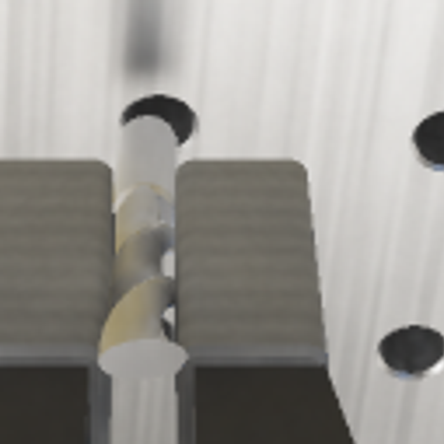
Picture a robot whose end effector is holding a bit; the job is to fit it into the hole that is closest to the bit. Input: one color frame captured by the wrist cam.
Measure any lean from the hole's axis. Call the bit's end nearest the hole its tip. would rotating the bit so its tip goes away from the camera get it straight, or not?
no
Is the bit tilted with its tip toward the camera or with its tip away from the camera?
It's tilted 28° with its tip away from the camera.
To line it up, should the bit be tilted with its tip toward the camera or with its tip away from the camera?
Tilt it 28° with its tip toward the camera.
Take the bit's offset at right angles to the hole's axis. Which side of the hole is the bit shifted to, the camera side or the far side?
The camera side, 2.5 mm.
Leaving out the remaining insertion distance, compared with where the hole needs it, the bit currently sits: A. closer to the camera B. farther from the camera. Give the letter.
A
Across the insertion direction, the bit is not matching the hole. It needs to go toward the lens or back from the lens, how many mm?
Back from the lens, 2.5 mm.
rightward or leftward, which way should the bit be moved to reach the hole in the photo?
rightward
